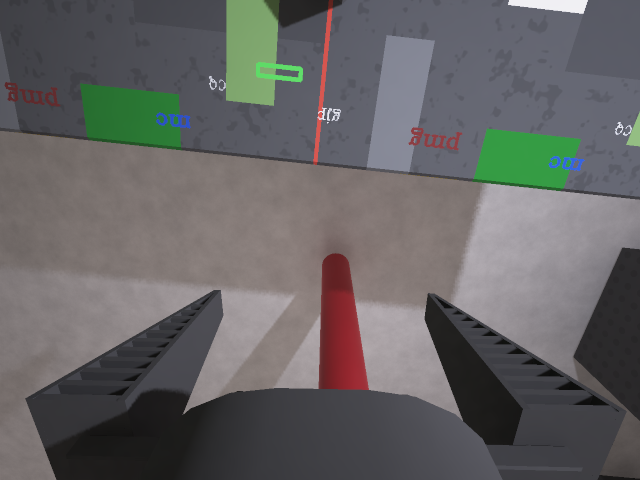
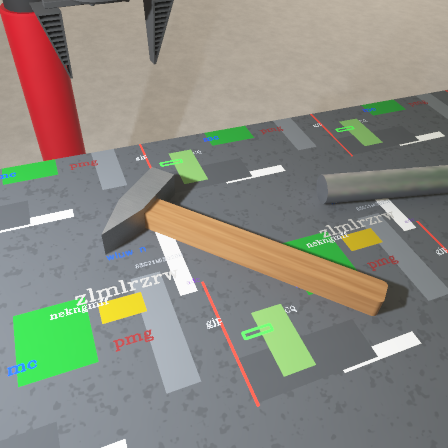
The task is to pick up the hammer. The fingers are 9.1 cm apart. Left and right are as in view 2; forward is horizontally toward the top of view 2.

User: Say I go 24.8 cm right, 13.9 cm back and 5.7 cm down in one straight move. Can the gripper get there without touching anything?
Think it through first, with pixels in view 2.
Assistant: Path of the gripper's tip: (113, 68) to (346, 198)
Height above the table: 6.7 cm to 1.0 cm
After 26.0 cm, a finger hits the solid steel rod at (359, 175).
Answer: No
